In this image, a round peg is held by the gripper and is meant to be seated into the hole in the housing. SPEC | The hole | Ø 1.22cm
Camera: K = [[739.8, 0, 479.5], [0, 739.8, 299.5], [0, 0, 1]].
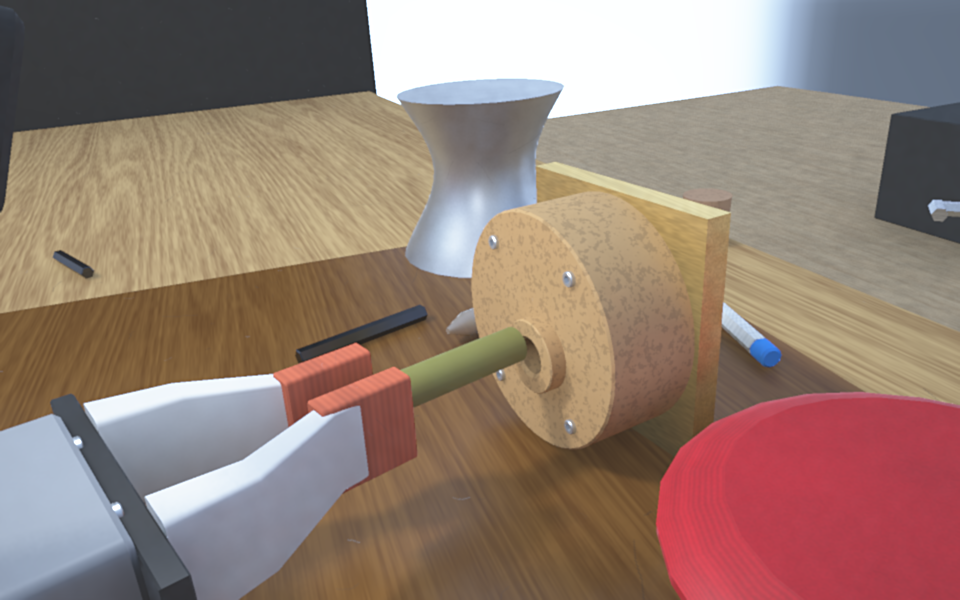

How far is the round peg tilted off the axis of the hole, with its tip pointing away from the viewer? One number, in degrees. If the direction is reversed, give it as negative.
5
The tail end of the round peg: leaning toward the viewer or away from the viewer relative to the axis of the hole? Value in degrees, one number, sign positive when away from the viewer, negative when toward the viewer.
-5
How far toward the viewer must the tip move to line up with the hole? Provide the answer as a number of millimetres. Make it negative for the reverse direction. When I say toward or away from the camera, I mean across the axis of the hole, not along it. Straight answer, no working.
2
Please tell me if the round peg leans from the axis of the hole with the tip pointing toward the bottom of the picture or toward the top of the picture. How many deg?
4 degrees up
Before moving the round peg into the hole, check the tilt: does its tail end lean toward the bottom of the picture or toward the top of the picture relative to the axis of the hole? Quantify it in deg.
4 degrees down
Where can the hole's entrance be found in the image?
(528, 356)
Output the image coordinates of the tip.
(515, 344)
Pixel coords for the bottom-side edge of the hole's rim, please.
(534, 374)
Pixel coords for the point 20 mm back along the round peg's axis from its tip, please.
(465, 364)
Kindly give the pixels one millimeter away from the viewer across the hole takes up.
1.5
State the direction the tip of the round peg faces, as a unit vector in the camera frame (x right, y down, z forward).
[0.80, -0.29, 0.53]
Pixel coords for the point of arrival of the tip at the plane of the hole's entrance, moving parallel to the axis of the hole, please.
(520, 342)
